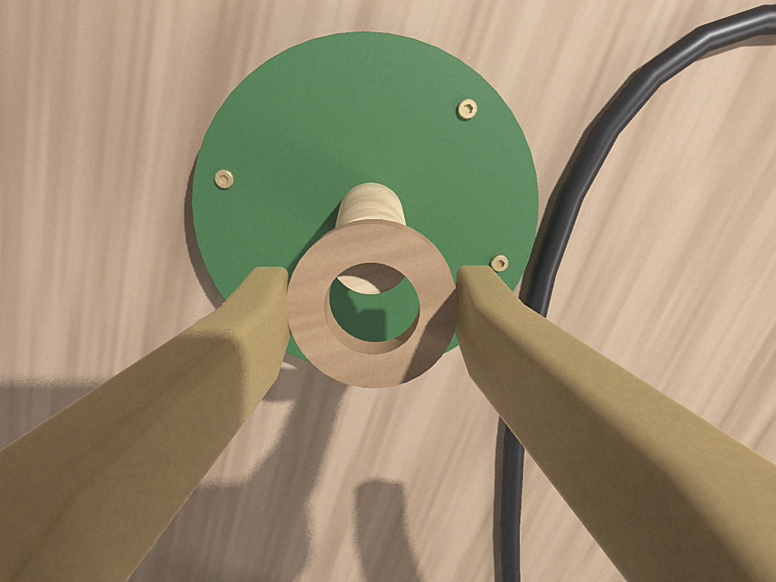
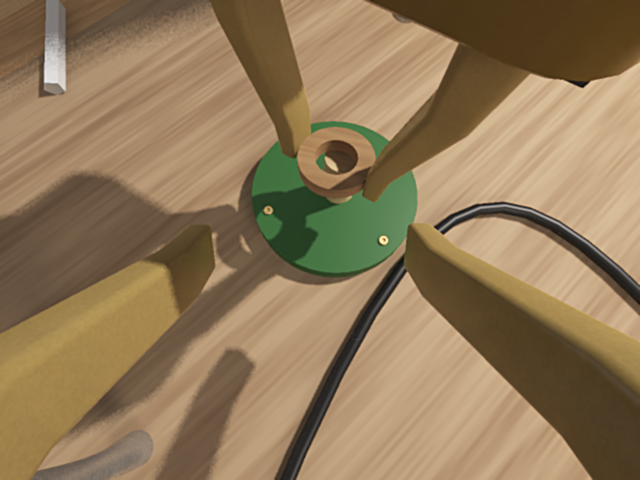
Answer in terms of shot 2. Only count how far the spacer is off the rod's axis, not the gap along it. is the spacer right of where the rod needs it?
no

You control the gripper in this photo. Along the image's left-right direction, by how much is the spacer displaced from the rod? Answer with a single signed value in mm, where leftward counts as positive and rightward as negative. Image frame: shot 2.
+2.7 mm

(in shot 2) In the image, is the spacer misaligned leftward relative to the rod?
Yes

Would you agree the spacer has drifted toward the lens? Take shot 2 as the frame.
Yes

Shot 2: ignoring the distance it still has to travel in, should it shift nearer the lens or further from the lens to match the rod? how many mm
further from the lens, 7.6 mm

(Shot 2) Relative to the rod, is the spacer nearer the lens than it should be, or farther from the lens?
Nearer

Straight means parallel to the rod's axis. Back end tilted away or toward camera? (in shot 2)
away
